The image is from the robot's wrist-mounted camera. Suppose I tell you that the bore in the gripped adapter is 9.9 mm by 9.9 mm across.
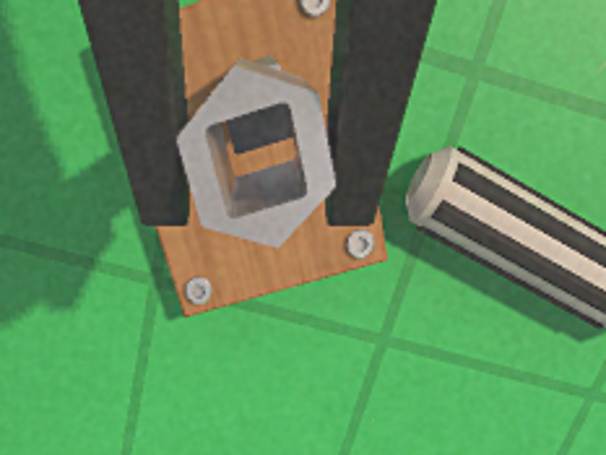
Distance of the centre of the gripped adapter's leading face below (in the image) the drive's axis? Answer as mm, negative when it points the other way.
+3
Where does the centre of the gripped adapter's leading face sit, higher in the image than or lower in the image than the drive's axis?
lower
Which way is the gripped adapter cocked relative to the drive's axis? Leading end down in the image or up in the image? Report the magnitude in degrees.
0.0°
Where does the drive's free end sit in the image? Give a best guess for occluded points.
(256,110)
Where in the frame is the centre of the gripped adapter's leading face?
(257,131)
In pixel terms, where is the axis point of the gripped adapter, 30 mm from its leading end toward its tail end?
(257,157)
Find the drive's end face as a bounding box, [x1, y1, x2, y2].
[216, 62, 295, 155]
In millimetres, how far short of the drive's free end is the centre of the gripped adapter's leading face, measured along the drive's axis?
Unclear from nearly end-on: about 0 to 7 mm. A side view would settle it.
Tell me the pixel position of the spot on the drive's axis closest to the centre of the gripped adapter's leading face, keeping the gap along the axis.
(256,110)
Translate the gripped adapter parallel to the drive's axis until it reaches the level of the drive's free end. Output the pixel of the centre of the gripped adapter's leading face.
(257,131)
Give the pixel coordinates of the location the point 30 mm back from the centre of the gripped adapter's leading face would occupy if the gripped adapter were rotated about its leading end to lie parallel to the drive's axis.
(257,157)
